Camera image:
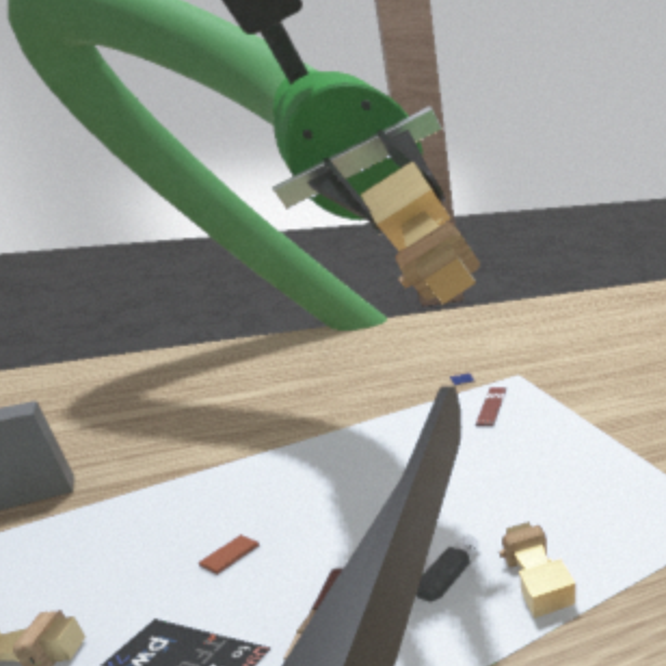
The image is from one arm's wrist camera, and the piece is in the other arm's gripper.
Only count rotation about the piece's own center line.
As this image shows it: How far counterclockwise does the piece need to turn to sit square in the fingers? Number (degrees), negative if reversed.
-8.2
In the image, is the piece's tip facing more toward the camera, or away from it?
toward
